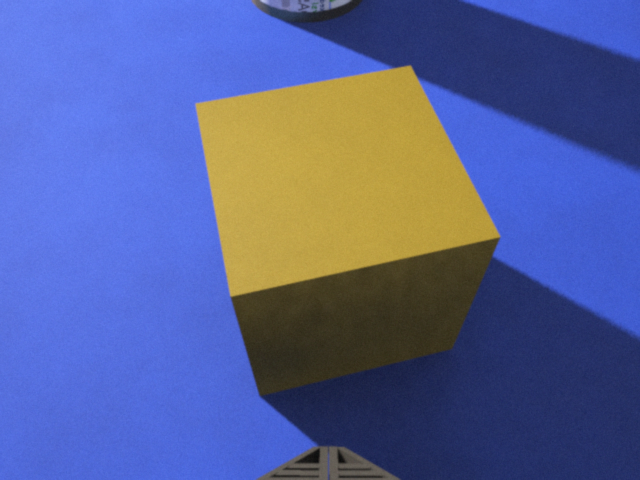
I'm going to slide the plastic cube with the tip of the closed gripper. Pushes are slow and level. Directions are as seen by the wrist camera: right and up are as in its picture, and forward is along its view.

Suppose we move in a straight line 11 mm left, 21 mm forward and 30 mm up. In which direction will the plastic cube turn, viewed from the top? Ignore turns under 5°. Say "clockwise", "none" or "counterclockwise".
clockwise
